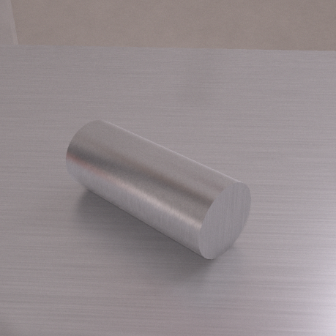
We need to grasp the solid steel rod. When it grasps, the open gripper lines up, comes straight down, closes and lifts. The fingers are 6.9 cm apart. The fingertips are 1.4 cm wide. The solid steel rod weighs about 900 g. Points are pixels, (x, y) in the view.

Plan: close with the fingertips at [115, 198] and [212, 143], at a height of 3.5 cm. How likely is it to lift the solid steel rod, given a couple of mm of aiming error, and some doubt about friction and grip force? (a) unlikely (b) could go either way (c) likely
a
